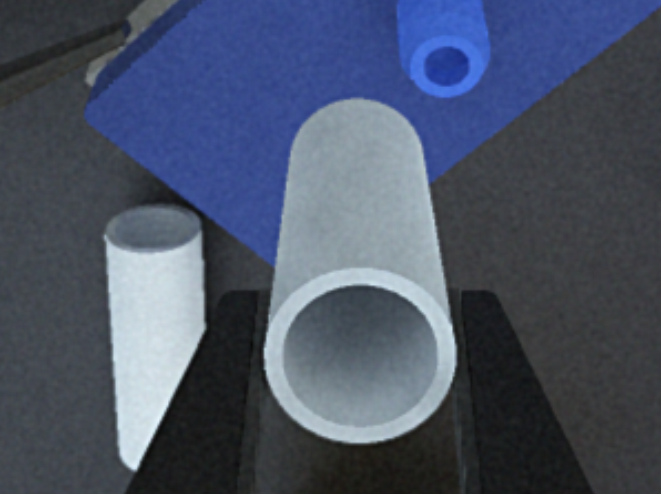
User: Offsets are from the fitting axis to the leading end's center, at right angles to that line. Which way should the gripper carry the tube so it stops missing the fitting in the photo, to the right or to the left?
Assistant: It should carry it to the right.
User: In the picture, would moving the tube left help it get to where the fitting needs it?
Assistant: No
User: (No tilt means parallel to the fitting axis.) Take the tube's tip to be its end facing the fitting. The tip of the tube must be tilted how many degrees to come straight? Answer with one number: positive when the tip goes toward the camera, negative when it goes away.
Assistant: +15°
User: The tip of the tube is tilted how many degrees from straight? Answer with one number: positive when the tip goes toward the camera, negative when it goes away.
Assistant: -15°
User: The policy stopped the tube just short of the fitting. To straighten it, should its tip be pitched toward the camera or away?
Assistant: Its tip should be pitched toward the camera.
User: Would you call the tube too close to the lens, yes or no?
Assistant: Yes
